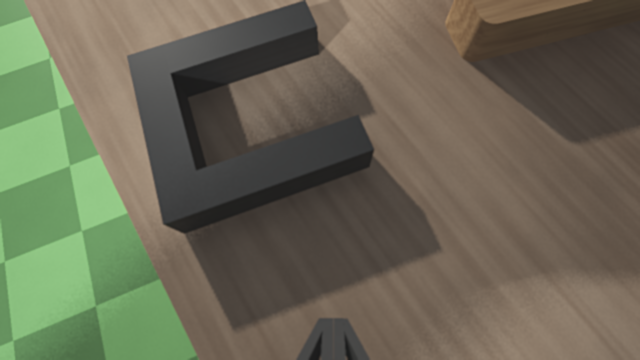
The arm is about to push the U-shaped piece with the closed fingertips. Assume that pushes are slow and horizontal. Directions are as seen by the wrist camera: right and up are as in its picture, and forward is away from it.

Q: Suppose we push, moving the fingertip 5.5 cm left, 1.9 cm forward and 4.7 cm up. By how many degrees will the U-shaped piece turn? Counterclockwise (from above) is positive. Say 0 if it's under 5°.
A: -15
